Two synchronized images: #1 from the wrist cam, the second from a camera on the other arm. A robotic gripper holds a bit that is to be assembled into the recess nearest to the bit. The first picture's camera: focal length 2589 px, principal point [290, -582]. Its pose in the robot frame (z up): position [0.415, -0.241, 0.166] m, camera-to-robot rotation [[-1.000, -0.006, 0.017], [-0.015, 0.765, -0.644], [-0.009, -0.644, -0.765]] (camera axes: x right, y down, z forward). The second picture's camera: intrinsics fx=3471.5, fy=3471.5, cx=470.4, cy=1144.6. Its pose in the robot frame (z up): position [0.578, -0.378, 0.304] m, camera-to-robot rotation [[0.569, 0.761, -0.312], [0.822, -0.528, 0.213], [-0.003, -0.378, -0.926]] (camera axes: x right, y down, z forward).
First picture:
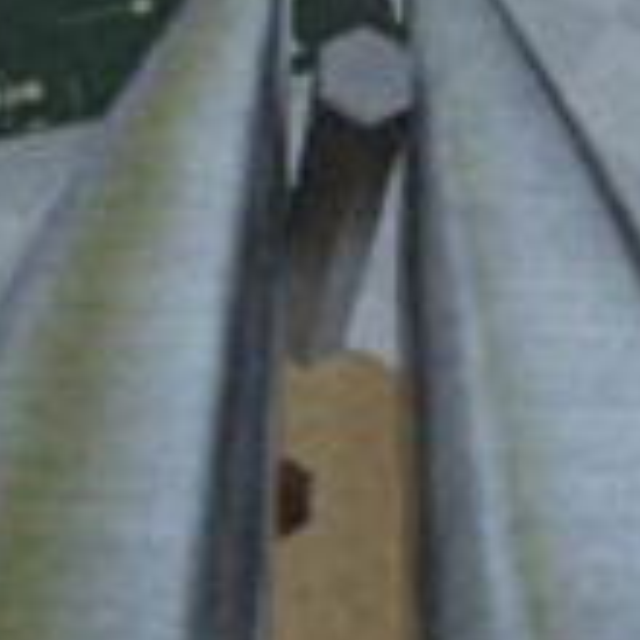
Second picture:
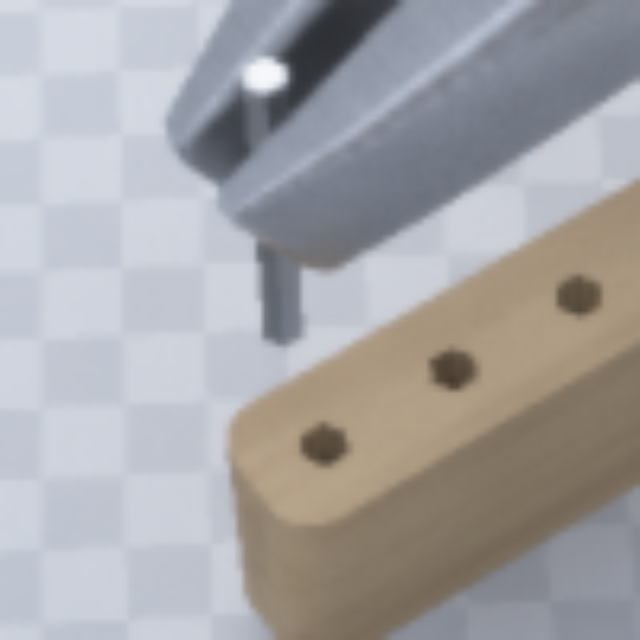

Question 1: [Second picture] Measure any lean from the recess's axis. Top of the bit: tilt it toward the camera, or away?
Toward
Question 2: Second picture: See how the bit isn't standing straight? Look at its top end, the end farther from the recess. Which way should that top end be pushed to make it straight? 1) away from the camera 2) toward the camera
2
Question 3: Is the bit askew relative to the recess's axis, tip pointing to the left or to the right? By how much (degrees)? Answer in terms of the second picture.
Left, 1°
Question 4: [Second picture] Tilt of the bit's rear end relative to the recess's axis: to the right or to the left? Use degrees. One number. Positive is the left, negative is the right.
-1
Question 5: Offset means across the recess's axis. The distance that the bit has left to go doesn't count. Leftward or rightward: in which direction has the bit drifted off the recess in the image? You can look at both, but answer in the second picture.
Leftward
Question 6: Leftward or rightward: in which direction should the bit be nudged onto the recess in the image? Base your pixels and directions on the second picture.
Rightward
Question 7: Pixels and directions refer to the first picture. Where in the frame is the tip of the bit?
[305, 328]
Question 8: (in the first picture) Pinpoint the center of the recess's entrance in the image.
[271, 497]
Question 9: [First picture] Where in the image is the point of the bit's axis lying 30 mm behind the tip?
[364, 83]
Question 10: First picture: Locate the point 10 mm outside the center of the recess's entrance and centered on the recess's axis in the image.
[268, 431]
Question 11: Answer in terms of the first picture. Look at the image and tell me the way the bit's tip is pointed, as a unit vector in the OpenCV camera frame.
[-0.07, 0.60, 0.80]
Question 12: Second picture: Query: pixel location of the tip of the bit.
[283, 331]
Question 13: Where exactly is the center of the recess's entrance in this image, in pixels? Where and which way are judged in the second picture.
[324, 444]
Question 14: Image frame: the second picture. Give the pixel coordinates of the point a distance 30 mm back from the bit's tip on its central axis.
[265, 84]
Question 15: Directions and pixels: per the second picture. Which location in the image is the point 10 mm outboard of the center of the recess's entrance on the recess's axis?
[319, 383]
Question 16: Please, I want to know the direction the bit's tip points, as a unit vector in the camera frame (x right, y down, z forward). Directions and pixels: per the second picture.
[0.00, 0.47, 0.88]
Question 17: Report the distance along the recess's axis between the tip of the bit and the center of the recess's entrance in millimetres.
17.6 mm
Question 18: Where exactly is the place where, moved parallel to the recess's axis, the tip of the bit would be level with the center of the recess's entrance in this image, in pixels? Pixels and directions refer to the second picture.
[293, 443]
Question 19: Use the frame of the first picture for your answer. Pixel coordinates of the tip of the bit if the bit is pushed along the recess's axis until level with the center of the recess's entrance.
[307, 452]
